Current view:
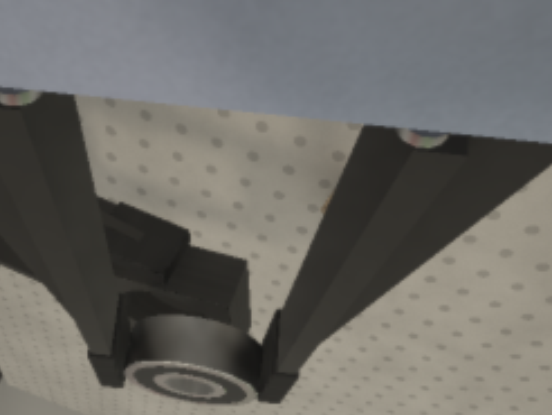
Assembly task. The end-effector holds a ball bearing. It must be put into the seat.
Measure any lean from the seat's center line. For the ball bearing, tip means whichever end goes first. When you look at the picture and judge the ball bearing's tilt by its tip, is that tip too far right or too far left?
The tip is too far left.
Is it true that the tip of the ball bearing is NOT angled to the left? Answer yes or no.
no
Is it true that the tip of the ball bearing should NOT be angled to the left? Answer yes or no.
yes
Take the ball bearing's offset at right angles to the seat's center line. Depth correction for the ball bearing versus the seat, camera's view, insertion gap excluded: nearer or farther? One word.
farther
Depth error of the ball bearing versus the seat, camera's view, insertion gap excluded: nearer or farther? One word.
nearer
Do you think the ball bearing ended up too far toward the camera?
Yes
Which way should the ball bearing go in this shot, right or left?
It should go left.
